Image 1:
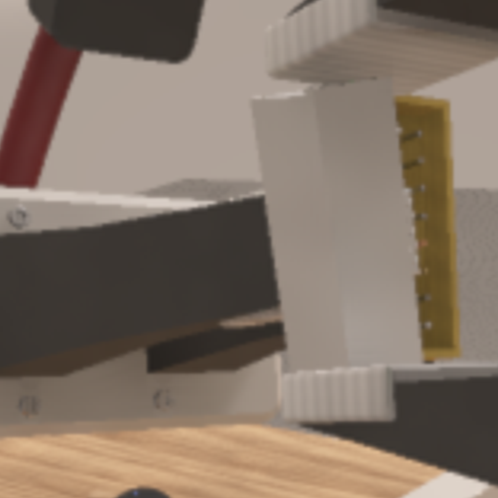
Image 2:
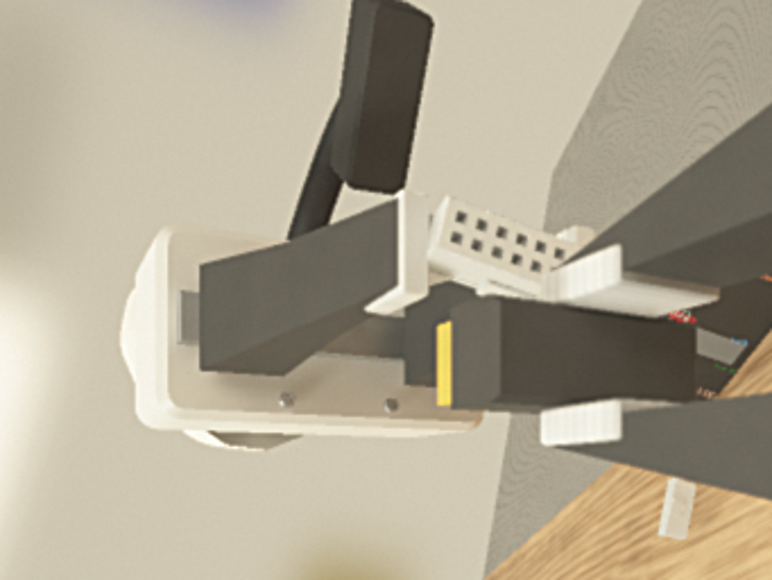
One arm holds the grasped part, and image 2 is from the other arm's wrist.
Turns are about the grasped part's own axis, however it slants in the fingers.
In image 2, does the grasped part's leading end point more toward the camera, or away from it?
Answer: Toward

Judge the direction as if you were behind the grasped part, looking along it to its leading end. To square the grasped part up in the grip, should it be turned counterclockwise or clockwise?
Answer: Clockwise

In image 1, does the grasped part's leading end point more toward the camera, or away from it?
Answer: Away
